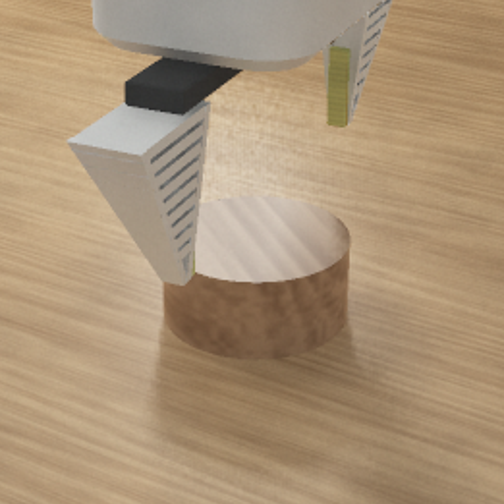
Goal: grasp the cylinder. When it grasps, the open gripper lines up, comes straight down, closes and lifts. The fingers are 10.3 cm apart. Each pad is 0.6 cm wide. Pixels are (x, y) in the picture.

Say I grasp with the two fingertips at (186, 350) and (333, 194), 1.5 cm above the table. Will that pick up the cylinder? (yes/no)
yes
